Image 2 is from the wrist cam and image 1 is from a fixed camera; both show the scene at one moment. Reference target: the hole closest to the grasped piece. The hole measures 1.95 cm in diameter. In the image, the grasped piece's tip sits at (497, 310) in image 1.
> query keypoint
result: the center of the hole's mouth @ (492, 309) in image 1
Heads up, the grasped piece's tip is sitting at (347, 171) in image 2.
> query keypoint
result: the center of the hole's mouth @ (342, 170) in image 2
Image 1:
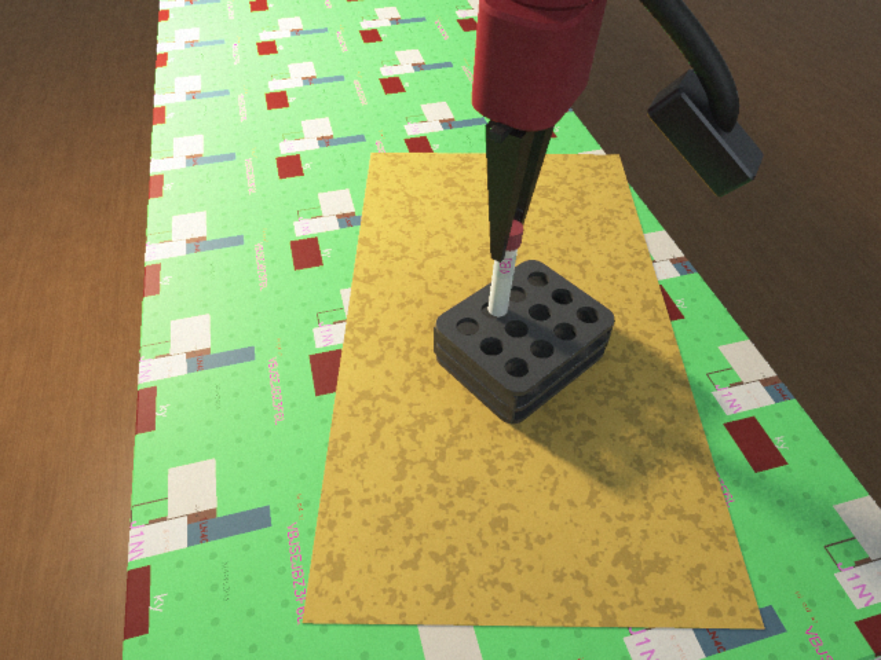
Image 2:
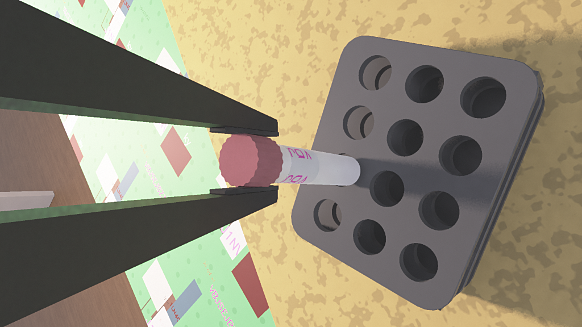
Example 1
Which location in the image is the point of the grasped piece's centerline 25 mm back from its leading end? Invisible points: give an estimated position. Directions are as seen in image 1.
(500, 289)

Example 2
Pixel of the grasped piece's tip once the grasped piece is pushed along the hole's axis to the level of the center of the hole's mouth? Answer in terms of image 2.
(349, 171)

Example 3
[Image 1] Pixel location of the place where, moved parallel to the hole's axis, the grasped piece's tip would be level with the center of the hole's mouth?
(497, 312)

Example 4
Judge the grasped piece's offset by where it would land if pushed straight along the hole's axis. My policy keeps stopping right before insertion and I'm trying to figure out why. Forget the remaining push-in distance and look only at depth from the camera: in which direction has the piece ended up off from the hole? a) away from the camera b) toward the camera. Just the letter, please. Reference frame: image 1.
b

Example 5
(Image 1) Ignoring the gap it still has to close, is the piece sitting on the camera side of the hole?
Yes

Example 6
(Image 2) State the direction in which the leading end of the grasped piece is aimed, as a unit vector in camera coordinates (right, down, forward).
[0.58, 0.06, 0.81]

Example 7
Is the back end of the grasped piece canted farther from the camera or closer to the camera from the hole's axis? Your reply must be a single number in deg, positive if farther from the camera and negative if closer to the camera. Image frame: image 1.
1

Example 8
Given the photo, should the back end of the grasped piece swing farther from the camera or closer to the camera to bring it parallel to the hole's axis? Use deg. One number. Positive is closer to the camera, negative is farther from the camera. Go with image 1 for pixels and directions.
1

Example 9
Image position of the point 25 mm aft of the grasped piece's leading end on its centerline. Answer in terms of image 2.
(325, 168)

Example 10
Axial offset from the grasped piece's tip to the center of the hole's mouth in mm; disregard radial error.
2.4 mm

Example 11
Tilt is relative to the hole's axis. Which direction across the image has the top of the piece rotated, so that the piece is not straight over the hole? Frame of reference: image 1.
Right

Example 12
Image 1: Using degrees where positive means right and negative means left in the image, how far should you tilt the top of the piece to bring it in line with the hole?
-2°

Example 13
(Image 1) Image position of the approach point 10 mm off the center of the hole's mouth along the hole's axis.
(493, 301)

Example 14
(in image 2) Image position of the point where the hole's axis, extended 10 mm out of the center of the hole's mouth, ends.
(333, 169)
